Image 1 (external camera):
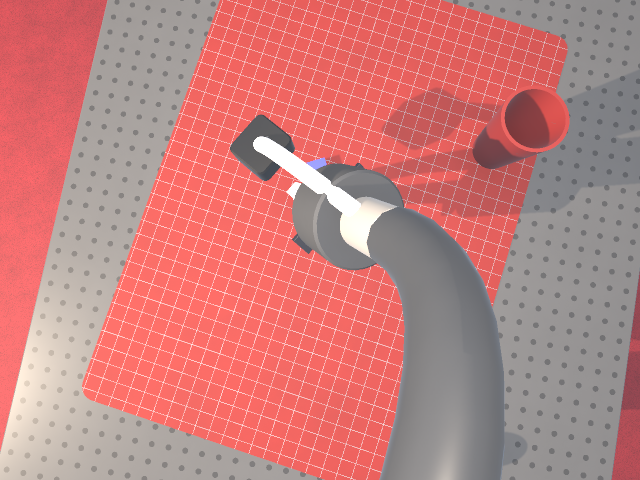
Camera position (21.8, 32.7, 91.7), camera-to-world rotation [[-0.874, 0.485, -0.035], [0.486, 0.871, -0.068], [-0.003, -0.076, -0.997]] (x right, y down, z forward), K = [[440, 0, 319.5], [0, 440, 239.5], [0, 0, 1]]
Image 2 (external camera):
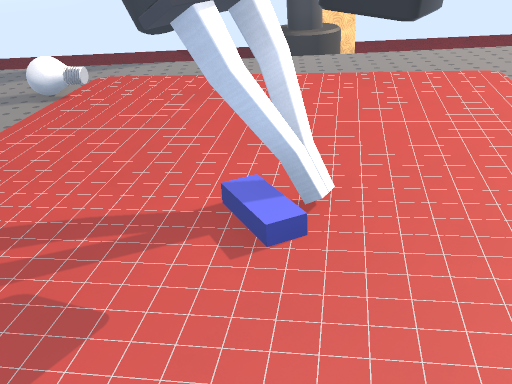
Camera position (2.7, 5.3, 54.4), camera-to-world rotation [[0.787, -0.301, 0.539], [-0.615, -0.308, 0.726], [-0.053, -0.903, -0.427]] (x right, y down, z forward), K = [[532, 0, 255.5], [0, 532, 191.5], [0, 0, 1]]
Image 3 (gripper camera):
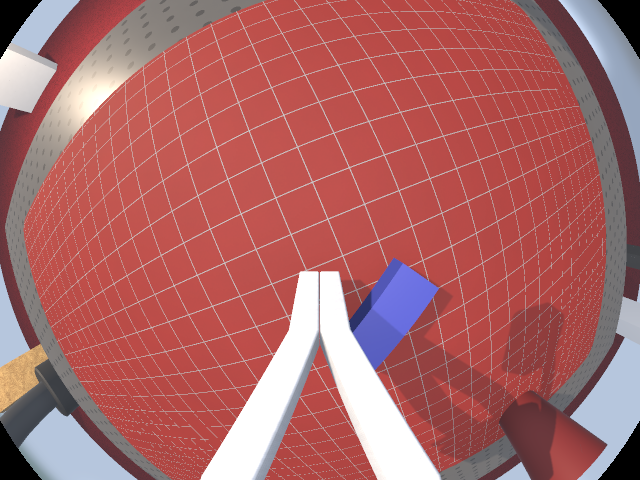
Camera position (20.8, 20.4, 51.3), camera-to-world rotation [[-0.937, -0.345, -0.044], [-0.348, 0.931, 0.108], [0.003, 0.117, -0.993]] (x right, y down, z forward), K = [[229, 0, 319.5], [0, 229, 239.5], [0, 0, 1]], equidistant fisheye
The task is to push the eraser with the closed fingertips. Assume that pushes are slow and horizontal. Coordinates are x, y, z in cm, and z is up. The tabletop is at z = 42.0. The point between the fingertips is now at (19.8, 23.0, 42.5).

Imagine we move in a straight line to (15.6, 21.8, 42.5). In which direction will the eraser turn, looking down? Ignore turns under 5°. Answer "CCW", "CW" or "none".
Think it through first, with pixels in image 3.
The push goes from (319, 281) to (420, 287).
In image 3, it goes mostly right.
The center of mass is at (380, 322).
The push's line passes above the center of mass.
Pushing right, above the center of mass, turns it clockwise.
Answer: CW
